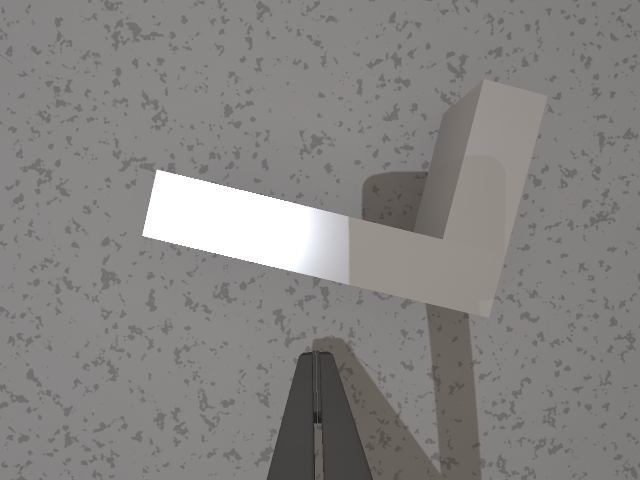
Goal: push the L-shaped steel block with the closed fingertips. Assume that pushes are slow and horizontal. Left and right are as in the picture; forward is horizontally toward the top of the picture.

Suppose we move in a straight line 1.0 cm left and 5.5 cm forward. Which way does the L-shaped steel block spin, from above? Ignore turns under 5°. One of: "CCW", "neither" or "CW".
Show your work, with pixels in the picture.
The push goes from (316, 358) to (288, 213).
In the picture, it goes mostly up.
The center of mass is at (370, 221).
The push's line passes left of the center of mass.
Pushing up, left of the center of mass, turns it clockwise.
Answer: CW
